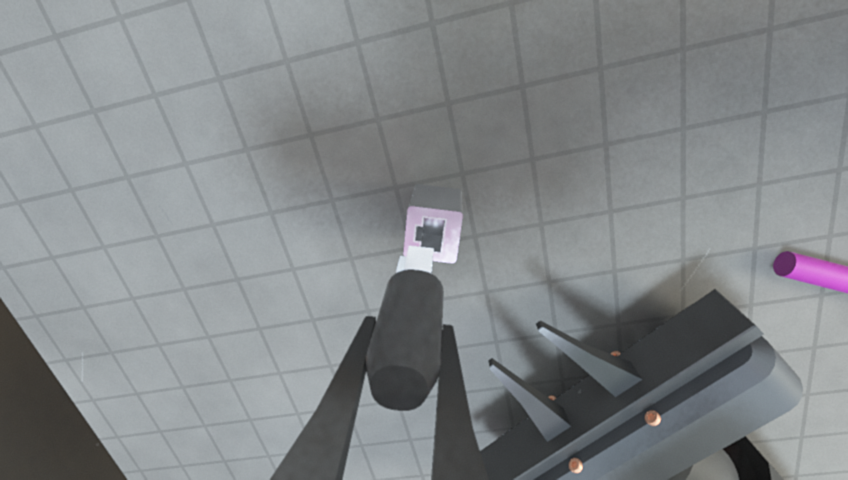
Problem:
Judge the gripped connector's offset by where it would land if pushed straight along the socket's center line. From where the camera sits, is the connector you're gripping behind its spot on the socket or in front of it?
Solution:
In front
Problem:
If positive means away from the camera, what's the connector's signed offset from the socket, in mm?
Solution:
-4.0 mm
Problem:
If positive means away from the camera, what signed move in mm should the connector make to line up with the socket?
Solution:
+4.0 mm
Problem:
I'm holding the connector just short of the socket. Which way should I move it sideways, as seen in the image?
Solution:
Right.
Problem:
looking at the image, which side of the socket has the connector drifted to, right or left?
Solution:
left
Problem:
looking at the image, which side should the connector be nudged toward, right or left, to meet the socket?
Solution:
right
